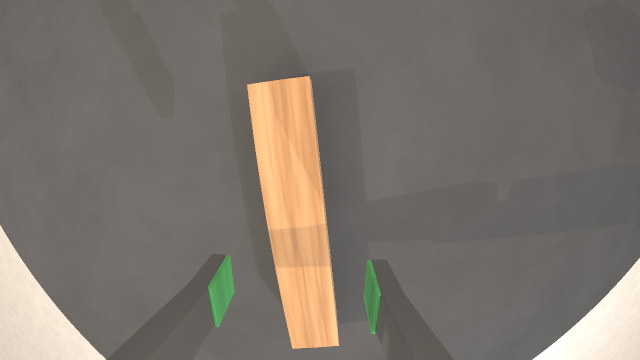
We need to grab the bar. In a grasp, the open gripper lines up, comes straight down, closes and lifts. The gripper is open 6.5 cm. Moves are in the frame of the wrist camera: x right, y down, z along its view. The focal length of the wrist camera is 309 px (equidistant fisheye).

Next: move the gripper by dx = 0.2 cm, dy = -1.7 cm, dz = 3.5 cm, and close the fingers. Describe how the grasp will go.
It's held firmly, and lifts cleanly.

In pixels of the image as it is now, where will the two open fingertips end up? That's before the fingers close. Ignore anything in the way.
(250, 229) and (360, 232)

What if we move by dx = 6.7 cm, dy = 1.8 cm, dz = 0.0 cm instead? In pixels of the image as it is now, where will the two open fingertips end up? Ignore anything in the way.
(368, 309) and (484, 300)

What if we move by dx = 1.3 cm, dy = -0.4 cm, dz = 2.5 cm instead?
(266, 255) and (382, 258)

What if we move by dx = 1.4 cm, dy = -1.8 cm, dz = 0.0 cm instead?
(258, 239) and (394, 242)

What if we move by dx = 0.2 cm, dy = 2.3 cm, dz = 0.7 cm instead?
(241, 311) and (364, 315)

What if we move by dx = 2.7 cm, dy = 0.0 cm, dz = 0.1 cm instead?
(286, 275) and (417, 275)
